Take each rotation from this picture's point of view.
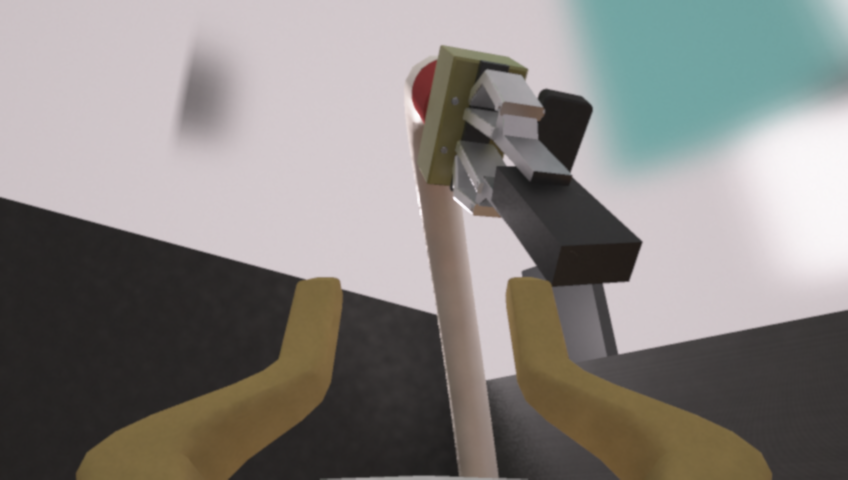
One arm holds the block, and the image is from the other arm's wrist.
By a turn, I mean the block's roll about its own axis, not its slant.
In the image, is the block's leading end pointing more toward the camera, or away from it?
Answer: toward

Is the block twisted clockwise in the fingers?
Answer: no

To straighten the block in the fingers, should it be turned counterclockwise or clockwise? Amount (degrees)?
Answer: 7.3 deg clockwise
